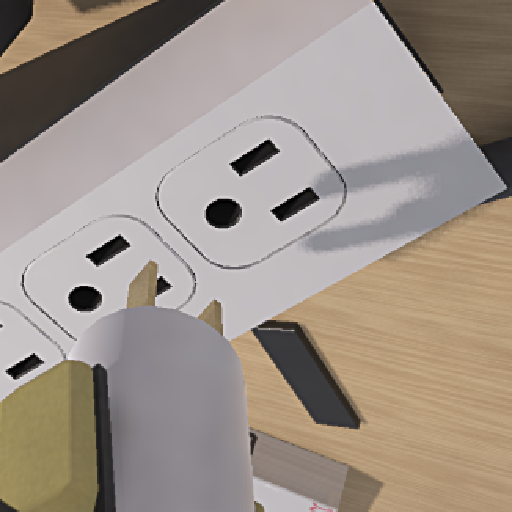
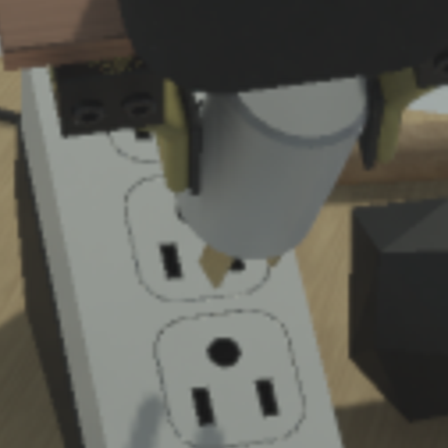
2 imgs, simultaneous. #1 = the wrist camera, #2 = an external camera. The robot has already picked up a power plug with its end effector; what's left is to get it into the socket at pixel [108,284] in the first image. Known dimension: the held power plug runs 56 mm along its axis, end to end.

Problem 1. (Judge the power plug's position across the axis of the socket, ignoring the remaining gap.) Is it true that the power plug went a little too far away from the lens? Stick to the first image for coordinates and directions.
No

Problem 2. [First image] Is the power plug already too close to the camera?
Yes

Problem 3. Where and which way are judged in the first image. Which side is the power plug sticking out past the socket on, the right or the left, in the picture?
right

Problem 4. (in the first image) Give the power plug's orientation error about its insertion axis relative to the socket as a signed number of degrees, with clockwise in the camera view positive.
-17.9°

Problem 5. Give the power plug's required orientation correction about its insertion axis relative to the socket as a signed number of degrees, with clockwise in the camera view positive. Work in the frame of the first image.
17.9°

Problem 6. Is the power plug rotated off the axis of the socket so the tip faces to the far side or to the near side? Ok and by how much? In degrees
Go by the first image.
far side, 6.3°

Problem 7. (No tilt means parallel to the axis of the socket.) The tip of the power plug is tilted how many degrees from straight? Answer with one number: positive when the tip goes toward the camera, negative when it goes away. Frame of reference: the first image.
-6.3°

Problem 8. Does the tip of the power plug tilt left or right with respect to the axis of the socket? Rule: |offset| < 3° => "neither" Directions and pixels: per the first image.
right

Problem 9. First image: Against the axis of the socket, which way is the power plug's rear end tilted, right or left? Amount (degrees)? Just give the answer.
left, 5.0°
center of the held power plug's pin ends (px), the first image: (157, 313)
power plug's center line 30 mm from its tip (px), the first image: (149, 443)
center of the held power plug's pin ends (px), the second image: (224, 243)
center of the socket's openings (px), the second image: (197, 235)
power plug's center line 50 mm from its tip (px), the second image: (289, 96)
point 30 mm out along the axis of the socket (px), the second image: (210, 157)
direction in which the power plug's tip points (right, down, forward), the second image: [-0.35, 0.42, 0.84]
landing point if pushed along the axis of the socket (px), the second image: (216, 285)
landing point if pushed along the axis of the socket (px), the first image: (152, 249)
